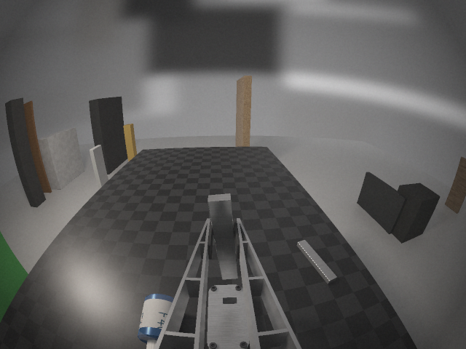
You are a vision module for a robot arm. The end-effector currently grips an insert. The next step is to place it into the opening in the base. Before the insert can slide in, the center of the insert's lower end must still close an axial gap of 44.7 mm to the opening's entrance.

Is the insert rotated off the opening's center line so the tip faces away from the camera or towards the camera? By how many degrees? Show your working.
Tip at [230, 275]
50 mm back along its center line: [224, 236]
If it were straight, that would be at [230, 235]
The difference has a component of 0.7 px towards the camera
At about 0.92 px/mm, that's 0.7 / 0.92 = 0.8 mm
Its tail end leans asin(0.8 / 50) = 1° that way, so its tip points away from the camera
Final answer: 1° away

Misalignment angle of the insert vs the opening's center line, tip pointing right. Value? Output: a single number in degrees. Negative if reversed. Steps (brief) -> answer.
Tip at [230, 275]
50 mm back along its center line: [224, 236]
If it were straight, that would be at [230, 235]
The difference has a component of 6.0 px left
At about 1.39 px/mm, that's 6.0 / 1.39 = 4.3 mm
Its tail end leans asin(4.3 / 50) = 5° that way, so its tip points right
Final answer: +5

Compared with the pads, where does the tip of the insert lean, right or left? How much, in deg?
5° right

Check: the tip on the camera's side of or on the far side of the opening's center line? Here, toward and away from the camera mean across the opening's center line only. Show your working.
Tip at [230, 275], opening at [229, 300]
Gap along the axis ≈ 44.7 mm
Pushed straight in, it lands at [229, 298]
Its miss has a component of 1.7 px away from the camera
Scale that way ≈ 0.78 px/mm
Offset = 1.7 / 0.78 = 2.2 mm
Final answer: far side

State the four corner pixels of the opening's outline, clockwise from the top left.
[222, 297], [236, 297], [237, 303], [222, 304]

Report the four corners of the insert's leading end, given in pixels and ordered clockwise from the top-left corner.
[221, 272], [237, 271], [238, 278], [222, 279]

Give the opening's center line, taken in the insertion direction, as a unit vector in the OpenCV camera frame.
[-0.02, 0.92, 0.40]

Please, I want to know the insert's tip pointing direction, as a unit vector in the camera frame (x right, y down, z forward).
[0.07, 0.91, 0.42]

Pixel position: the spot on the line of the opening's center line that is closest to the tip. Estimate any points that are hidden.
[230, 277]
